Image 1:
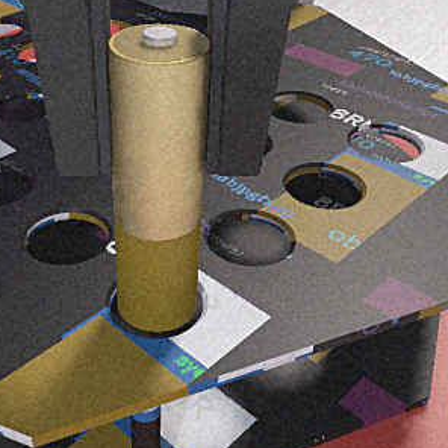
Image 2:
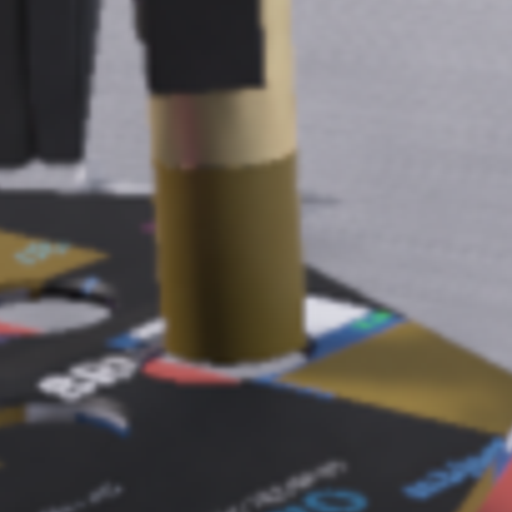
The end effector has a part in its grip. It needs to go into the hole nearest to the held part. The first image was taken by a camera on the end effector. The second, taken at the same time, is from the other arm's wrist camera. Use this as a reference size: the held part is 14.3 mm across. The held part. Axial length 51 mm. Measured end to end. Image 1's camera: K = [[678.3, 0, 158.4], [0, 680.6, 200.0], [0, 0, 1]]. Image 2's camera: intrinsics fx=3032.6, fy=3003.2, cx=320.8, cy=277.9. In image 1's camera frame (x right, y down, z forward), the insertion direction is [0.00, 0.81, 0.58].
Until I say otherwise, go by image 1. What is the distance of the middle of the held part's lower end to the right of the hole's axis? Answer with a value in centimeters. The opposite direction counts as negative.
0.00
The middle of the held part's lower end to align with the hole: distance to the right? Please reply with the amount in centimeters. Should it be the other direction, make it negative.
0.00
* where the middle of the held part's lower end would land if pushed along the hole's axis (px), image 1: (156, 304)
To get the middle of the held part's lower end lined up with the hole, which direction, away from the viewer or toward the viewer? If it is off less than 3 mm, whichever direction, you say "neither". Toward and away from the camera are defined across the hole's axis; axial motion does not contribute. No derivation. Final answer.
neither
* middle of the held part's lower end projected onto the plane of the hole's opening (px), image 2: (235, 348)
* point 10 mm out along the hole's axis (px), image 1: (156, 258)
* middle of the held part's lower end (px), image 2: (235, 346)
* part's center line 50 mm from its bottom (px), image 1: (159, 41)
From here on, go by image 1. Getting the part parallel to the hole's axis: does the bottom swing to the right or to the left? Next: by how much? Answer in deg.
right, 1°
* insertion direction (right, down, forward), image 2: [0.05, 0.95, 0.30]
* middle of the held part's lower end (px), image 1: (156, 303)
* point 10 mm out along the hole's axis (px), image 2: (217, 254)
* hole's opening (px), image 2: (223, 349)
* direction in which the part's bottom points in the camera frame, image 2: [0.05, 0.95, 0.30]
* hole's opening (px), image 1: (156, 299)
